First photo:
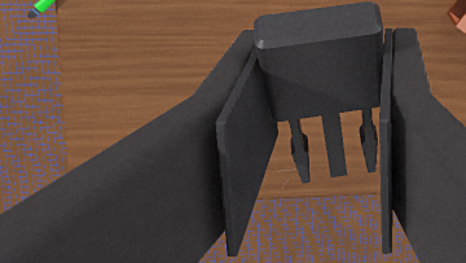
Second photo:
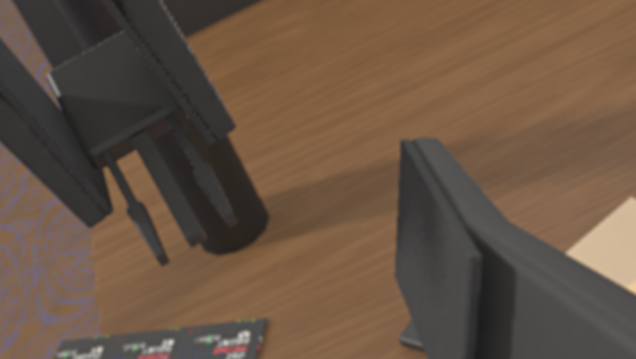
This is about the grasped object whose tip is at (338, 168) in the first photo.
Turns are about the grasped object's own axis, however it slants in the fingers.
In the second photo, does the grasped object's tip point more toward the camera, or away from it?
Toward
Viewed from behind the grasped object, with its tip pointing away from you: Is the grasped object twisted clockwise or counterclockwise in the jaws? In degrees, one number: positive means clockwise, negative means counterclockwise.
-9
